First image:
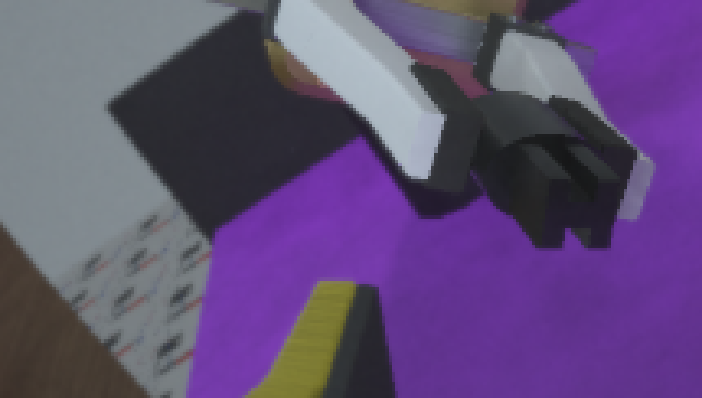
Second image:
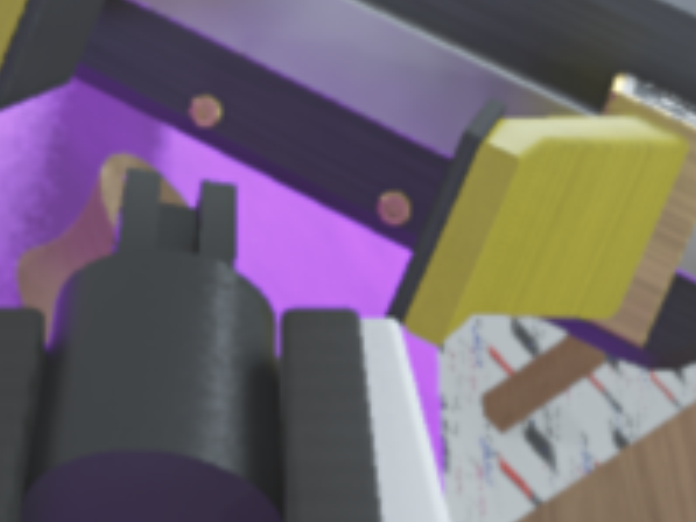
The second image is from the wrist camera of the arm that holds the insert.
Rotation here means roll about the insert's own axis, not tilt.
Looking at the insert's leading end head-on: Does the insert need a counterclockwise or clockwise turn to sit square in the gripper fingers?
Clockwise

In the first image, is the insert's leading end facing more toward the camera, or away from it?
Toward

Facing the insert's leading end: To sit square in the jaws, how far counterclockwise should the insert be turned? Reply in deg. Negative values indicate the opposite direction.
-10

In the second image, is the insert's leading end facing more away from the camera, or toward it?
Away
